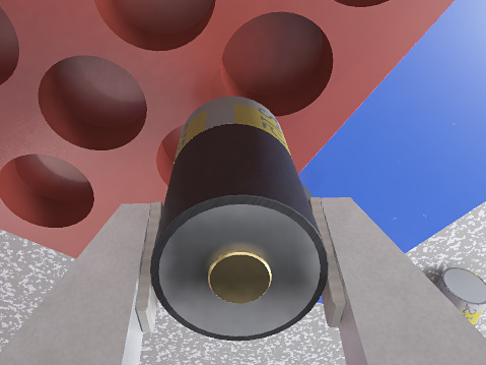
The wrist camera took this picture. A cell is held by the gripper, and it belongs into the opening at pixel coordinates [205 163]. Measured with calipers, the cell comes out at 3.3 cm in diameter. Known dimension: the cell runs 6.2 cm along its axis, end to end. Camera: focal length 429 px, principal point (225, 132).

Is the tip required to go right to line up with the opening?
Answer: no
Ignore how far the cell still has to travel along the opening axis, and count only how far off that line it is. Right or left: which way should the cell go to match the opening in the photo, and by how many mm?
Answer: Left, 8.8 mm
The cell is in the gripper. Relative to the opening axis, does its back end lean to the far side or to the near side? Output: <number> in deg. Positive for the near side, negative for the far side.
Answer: 10
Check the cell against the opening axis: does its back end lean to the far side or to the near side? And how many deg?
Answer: 10 degrees to the near side
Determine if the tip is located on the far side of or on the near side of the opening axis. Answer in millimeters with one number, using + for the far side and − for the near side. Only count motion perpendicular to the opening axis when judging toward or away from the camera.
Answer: -16.7
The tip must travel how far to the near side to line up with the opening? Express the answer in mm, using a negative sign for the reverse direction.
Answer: -16.7
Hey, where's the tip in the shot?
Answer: (231, 146)
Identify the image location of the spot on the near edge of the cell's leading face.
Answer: (232, 95)
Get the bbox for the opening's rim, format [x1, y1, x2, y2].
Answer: [156, 120, 254, 200]
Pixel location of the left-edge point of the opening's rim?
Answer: (156, 162)
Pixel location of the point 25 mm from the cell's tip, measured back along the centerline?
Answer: (233, 183)
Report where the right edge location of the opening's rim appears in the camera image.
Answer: (254, 163)
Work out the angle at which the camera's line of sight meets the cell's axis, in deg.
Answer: 23
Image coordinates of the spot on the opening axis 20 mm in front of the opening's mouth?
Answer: (204, 198)
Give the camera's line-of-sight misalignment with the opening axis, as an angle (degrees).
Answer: 36
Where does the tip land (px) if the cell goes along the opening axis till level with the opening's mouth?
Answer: (230, 123)
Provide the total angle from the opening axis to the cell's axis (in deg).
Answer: 11
